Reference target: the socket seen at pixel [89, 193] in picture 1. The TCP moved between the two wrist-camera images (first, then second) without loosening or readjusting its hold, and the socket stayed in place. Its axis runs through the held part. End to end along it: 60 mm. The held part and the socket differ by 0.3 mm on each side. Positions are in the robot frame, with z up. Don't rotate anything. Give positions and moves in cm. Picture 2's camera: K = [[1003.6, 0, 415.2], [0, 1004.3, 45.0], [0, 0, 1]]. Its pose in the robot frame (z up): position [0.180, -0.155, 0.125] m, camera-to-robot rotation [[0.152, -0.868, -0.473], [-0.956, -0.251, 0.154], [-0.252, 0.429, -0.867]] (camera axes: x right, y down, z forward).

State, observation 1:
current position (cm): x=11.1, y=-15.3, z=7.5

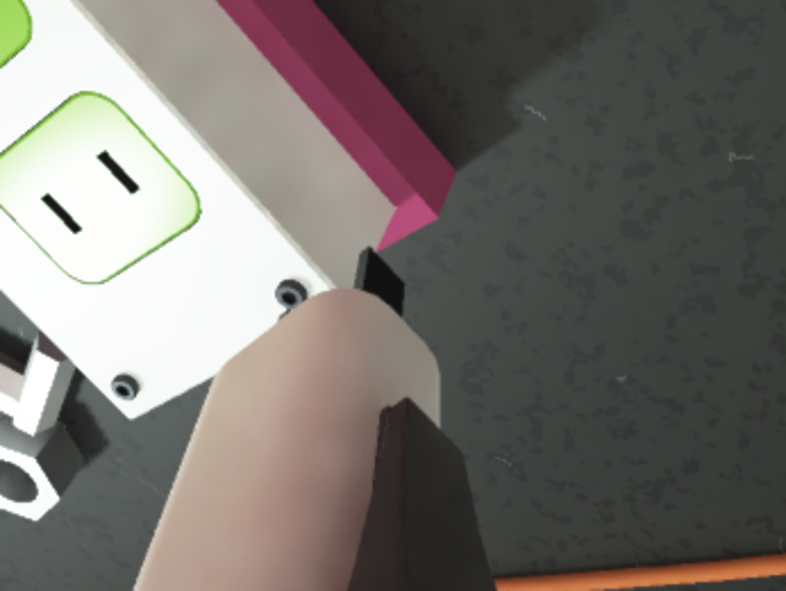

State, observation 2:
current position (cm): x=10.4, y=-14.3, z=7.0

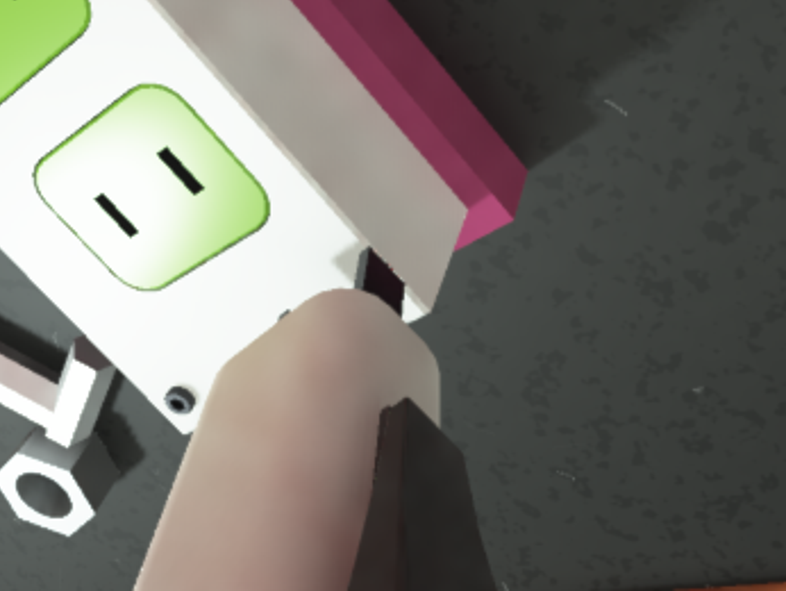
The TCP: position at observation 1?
x=11.1, y=-15.3, z=7.5
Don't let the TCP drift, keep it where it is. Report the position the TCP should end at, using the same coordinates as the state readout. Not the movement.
x=10.4, y=-14.3, z=7.0
